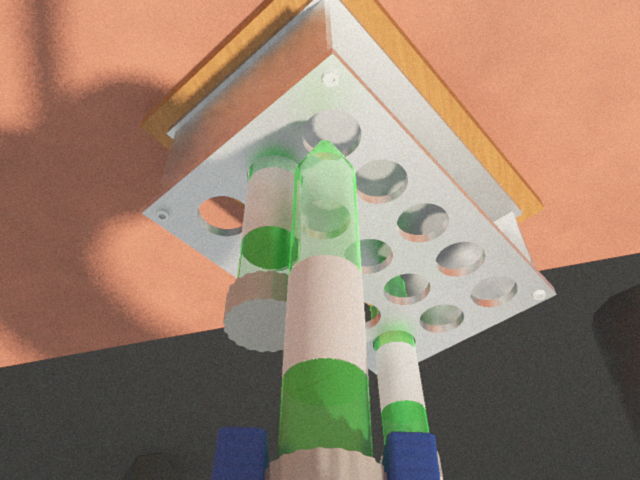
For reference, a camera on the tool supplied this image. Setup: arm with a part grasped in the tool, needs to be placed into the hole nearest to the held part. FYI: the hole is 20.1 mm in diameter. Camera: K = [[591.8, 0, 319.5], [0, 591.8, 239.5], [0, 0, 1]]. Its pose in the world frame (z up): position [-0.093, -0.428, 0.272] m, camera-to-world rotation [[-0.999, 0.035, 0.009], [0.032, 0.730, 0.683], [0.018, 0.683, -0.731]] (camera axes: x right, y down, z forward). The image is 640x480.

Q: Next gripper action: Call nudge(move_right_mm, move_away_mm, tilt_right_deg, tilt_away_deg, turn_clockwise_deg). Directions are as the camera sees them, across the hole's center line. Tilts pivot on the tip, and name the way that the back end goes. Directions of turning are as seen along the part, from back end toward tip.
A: nudge(2.4, 1.0, 1, 0, 0)

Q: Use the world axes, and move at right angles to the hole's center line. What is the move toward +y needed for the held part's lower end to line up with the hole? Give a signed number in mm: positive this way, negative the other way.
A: 1.0

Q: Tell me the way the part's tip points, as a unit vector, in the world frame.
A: [-0.02, -0.01, -1.00]

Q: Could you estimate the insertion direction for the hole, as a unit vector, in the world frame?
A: [0.00, 0.00, -1.00]

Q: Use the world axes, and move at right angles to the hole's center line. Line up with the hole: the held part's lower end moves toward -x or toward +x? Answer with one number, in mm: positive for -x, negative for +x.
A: 2.4

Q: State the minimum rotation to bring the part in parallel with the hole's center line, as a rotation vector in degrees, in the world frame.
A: [0, -1, 0]
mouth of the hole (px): (331,135)
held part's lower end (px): (325,145)
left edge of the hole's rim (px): (302,137)
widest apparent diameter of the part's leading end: 14 px
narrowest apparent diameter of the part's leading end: 12 px
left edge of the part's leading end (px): (317,146)
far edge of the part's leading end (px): (325,151)
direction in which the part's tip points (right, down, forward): [0.01, -0.69, 0.73]

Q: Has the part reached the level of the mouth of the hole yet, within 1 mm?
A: no
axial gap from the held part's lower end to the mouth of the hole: 7.3 mm
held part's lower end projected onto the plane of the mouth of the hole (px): (324,133)
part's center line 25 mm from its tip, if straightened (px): (327,193)
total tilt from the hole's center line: 1°
